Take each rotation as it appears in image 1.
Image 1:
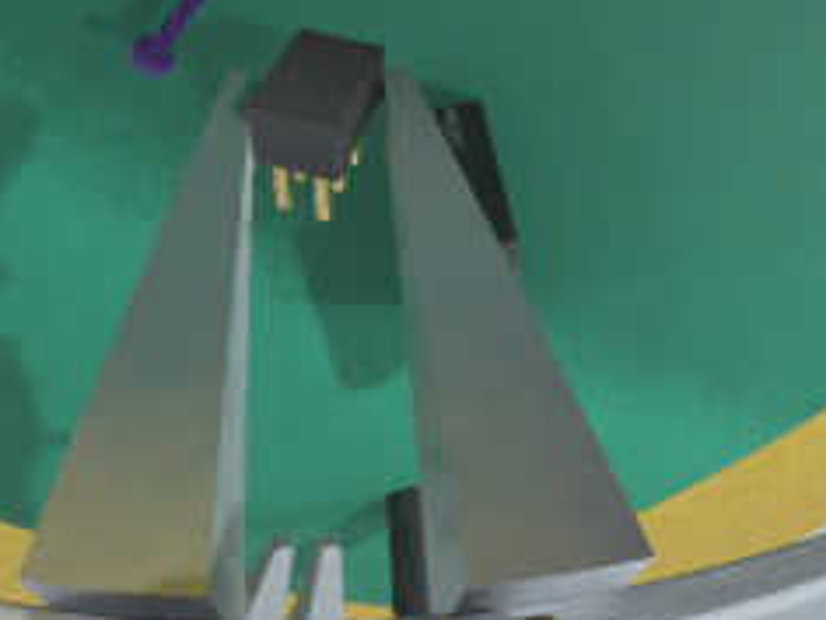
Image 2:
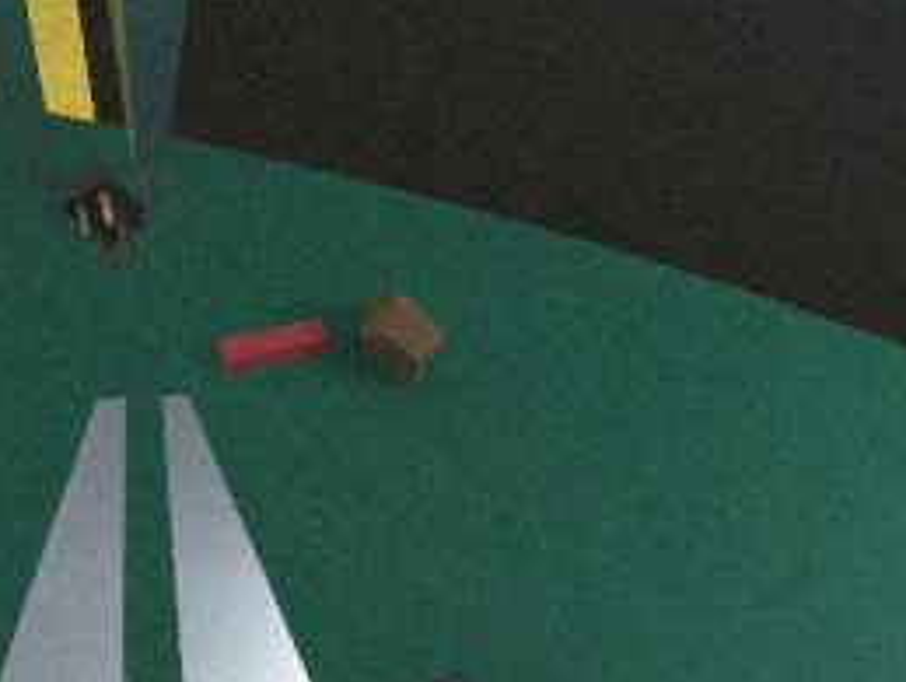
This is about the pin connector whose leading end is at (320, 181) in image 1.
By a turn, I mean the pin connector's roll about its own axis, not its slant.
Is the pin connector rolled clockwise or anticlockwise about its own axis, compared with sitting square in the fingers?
clockwise
